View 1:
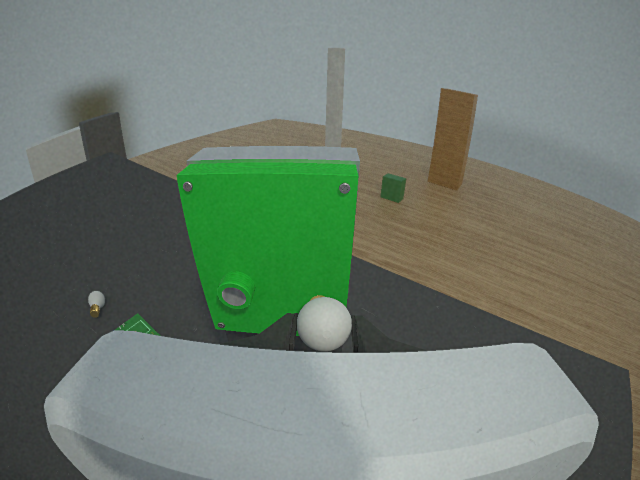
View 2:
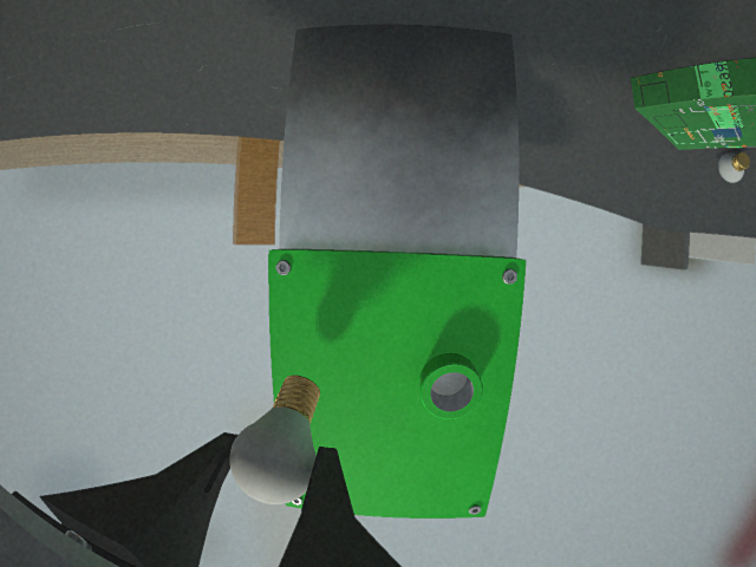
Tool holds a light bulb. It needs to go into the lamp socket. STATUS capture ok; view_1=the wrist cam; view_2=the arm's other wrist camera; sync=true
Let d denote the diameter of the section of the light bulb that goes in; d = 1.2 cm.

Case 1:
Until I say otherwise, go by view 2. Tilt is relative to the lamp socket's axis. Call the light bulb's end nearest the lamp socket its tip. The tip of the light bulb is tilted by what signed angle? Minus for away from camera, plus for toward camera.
+29°
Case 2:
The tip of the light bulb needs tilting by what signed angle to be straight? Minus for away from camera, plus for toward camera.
-29°
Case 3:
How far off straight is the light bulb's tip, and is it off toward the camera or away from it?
29°, toward the camera
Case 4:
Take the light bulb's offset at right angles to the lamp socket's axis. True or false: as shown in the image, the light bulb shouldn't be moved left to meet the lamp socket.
True
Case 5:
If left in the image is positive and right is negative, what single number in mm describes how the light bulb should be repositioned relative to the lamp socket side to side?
-44.6 mm
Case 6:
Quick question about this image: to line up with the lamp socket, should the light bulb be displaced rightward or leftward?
It should be displaced rightward.
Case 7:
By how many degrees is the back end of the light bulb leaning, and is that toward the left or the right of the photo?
2°, toward the left.
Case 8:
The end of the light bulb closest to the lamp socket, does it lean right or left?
It leans right.
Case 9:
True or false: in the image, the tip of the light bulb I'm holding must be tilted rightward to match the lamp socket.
False
